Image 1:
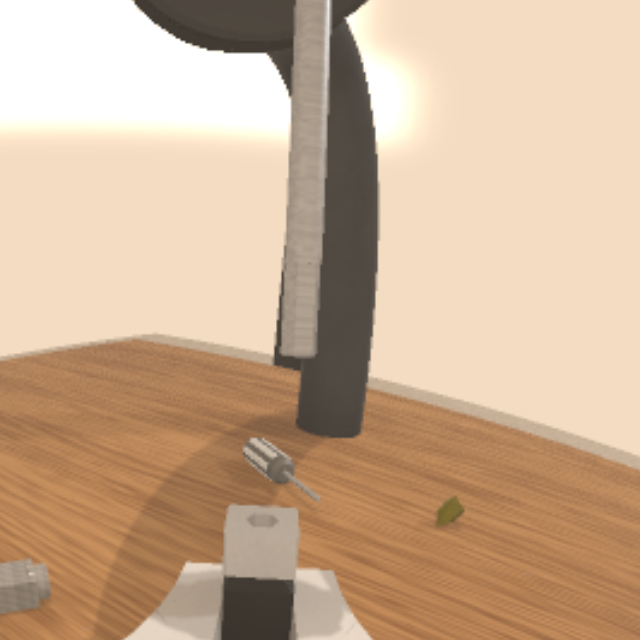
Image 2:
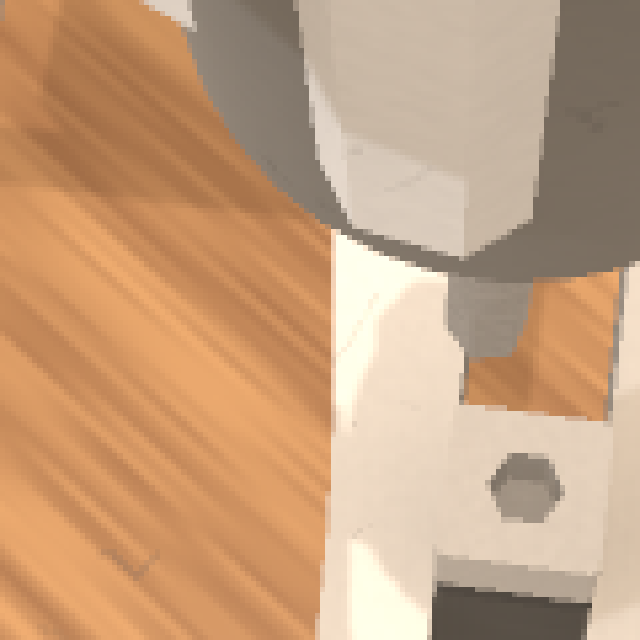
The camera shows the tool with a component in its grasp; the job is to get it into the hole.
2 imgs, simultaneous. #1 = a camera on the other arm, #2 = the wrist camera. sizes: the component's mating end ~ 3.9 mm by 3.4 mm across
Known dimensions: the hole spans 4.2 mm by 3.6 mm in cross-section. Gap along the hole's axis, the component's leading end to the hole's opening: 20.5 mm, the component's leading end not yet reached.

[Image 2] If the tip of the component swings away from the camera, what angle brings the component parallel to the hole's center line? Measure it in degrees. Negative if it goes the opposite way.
-7
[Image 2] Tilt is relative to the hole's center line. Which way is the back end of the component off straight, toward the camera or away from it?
Toward the camera, by 7°.
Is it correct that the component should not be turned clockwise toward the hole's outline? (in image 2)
No
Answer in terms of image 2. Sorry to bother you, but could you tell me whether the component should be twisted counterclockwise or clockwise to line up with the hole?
Clockwise
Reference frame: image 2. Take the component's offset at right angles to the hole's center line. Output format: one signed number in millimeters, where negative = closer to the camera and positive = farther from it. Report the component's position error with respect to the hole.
1.5
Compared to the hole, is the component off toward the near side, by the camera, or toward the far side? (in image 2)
Toward the far side, 1.5 mm.
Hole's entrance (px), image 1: (262,520)
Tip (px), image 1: (298,356)
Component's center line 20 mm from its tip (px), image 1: (306,175)
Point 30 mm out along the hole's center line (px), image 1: (276,266)
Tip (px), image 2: (486,323)
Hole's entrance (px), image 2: (525,487)
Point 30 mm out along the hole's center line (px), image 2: (551,288)
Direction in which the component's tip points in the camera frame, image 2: [-0.01, 0.41, 0.91]
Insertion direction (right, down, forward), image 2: [-0.02, 0.52, 0.85]
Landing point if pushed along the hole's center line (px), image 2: (476,454)
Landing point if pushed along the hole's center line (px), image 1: (285,527)
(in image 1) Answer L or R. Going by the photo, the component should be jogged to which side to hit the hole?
L
